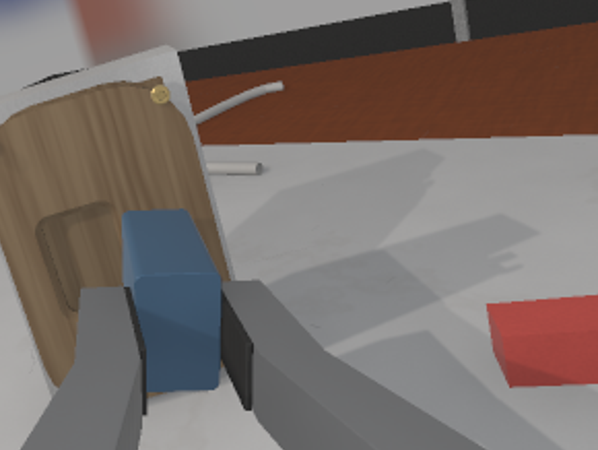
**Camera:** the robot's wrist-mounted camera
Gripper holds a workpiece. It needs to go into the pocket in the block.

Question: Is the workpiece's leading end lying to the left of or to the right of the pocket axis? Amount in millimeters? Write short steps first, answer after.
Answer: Leading end at (156, 258), pocket at (88, 262)
Gap along the axis ≈ 10.1 mm
Pushed straight in, it lands at (150, 243)
Its miss has a component of 64.3 px right
Scale that way ≈ 3.67 px/mm
Offset = 64.3 / 3.67 = 17.5 mm
Answer: 17.5 mm right
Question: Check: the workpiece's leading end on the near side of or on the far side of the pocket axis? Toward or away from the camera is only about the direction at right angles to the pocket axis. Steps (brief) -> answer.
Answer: Leading end at (156, 258), pocket at (88, 262)
Gap along the axis ≈ 10.1 mm
Pushed straight in, it lands at (150, 243)
Its miss has a component of 3.6 px to the near side
Scale that way ≈ 3.41 px/mm
Offset = 3.6 / 3.41 = 1.1 mm
Answer: Near side
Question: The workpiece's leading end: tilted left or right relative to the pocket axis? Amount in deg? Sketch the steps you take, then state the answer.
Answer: Leading end at (156, 258)
30 mm back along its center line: (172, 316)
If it were straight, that would be at (177, 314)
The difference has a component of 5.2 px left
At about 4.72 px/mm, that's 5.2 / 4.72 = 1.1 mm
Its rear end leans asin(1.1 / 30) = 2° that way, so its leading end points right
Answer: 2 degrees right
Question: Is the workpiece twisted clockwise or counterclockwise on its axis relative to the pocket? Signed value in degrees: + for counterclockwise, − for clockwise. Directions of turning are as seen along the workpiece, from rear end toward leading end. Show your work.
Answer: Across its leading end, its midline runs from (122, 259) to (189, 257)
Matched to the pocket, that would run from (123, 267) to (188, 249)
So it's rolled about 14° clockwise
Answer: -14
